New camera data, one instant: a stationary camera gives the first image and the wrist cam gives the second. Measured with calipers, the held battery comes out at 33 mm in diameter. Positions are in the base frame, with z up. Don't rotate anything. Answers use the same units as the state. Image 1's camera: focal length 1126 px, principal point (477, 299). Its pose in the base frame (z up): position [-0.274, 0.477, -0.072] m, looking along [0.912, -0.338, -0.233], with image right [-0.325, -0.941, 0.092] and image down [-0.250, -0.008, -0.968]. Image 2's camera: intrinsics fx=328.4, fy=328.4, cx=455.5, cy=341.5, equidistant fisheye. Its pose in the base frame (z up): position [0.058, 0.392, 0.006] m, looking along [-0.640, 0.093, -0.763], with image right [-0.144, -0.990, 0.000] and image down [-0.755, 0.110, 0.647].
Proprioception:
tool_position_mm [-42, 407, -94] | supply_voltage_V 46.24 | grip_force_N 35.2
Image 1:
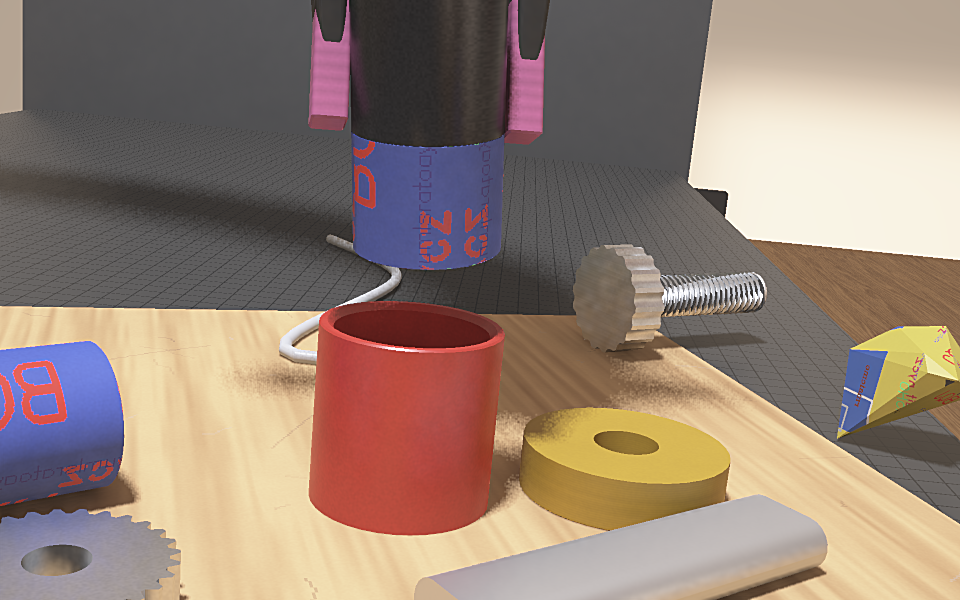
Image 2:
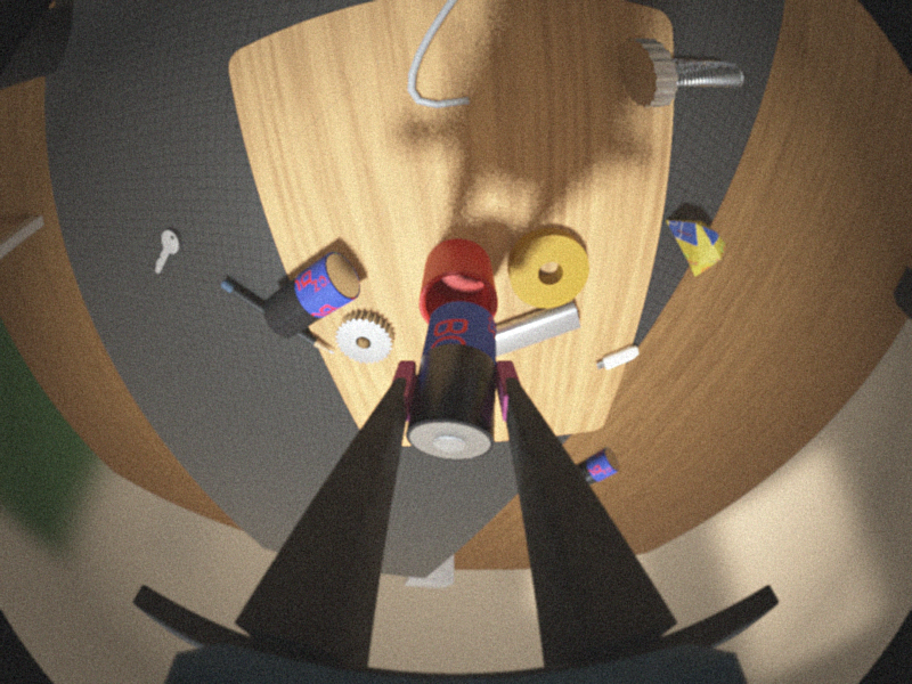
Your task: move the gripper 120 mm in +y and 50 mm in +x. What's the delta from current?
[50, 120, 0]
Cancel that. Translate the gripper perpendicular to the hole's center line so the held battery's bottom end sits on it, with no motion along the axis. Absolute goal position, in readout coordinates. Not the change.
[-41, 409, -94]
